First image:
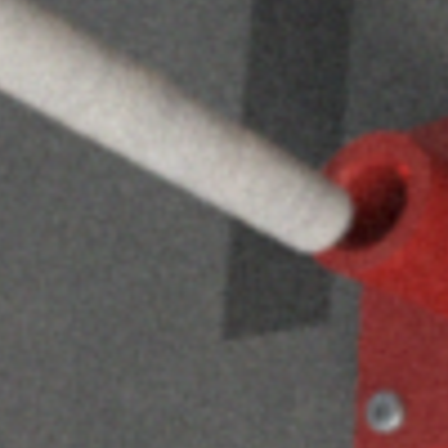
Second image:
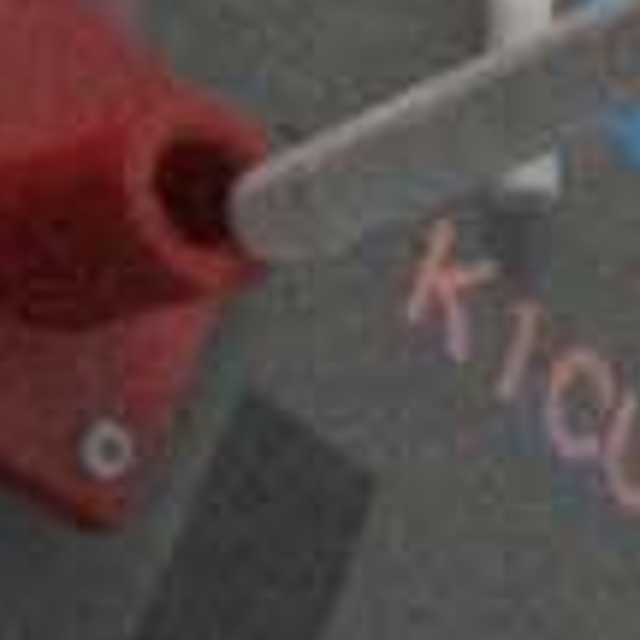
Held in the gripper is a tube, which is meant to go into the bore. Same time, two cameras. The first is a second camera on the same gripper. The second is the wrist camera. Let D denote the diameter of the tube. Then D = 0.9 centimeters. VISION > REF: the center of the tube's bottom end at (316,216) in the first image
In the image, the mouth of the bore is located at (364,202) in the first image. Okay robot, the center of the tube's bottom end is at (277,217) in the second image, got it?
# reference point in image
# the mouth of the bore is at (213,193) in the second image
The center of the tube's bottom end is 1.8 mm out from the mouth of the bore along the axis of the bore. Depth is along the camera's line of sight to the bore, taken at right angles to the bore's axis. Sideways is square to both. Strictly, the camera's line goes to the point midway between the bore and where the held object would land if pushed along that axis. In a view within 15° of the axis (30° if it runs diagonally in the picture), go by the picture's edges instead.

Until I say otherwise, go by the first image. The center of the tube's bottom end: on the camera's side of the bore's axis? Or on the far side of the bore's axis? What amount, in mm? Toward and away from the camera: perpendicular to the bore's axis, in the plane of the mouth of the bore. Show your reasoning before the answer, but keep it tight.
The first image: tip at (316,216), bore at (364,202)
The second image: tip at (277,217), bore at (213,193)
Let g be the gap along the axis, d the offset away from the first image's camera, and s the offset downward in the first image
s ≈ 3.8 mm
In the first image it looks 4.1 mm out along the axis: 0.69 g + 0.72 d - 0.01 s = 4.1
In the second image it looks 3.6 mm across the axis (down is positive): 0.99 d - 0.1 s = 3.6
Solving: g = 1.8 mm, d = 4.0 mm
Answer: 4.0 mm to the far side
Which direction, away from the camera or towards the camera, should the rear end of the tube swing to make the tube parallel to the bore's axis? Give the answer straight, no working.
away
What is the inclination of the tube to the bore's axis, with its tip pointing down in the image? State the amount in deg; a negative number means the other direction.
4
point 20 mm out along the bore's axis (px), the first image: (247,149)
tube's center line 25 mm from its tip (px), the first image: (190,143)
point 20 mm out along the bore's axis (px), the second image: (376,144)
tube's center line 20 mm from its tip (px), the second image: (417,152)
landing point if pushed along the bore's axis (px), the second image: (263,221)
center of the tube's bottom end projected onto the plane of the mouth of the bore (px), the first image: (326,220)
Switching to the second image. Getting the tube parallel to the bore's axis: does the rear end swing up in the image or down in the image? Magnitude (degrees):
6 degrees down
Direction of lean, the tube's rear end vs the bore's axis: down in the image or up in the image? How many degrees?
6 degrees up
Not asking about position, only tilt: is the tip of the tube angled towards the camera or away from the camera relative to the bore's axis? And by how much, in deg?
5 degrees away
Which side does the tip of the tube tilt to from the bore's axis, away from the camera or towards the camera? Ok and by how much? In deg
5 degrees away
